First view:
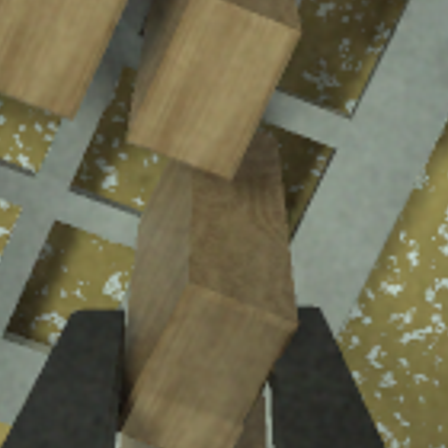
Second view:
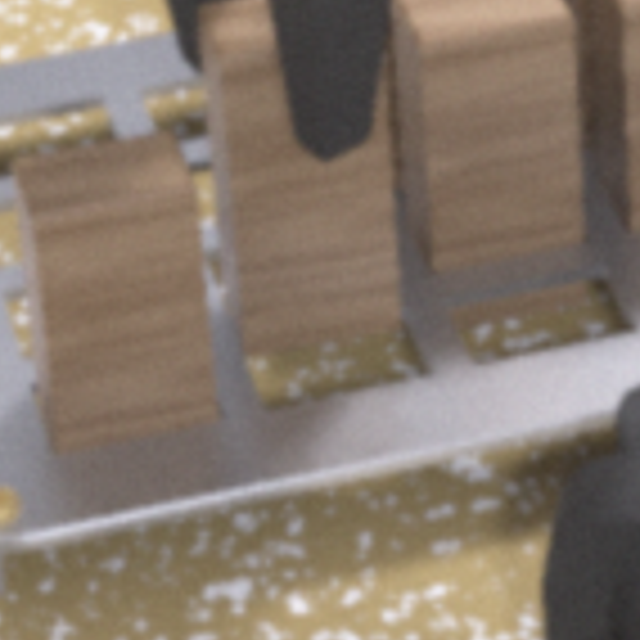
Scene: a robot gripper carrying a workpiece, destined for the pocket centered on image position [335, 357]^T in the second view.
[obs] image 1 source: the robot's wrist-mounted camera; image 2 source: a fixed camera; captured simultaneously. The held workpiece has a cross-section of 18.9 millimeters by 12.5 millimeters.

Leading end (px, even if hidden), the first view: (207, 177)
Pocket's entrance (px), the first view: (263, 192)
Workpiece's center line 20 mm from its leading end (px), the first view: (206, 259)
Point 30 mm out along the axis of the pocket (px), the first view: (274, 328)
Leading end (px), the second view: (312, 316)
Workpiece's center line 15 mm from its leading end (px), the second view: (303, 211)
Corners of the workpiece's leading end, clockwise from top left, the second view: (229, 302), (372, 275), (395, 330), (249, 358)
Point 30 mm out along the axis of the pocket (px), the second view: (319, 142)
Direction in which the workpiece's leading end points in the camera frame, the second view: [0.07, 0.91, 0.40]
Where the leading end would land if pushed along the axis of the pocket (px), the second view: (312, 317)
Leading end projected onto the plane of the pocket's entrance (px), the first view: (207, 176)

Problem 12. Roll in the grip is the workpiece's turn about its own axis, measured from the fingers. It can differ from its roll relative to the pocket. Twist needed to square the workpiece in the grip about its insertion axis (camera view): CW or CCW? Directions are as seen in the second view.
CCW

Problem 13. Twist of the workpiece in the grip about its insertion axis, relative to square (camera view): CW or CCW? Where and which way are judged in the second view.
CW

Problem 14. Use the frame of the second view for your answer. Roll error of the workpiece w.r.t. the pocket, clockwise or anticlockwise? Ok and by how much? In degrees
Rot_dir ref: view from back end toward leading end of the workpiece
Clockwise, 1.4 degrees

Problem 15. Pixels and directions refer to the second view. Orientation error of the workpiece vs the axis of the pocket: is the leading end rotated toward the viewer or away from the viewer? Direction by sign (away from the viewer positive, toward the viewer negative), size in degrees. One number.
0.0

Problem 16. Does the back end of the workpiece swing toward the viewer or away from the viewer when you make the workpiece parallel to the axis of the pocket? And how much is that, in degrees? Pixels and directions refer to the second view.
0.0 degrees

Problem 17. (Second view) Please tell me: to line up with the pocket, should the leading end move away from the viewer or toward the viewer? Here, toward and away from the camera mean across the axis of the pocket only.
Toward

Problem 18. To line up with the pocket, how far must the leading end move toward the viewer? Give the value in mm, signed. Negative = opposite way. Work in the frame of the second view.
7.9

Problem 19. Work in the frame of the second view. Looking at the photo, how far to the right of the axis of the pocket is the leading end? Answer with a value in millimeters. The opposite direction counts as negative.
-2.4

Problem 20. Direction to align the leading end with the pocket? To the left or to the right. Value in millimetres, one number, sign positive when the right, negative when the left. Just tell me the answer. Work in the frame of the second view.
2.4
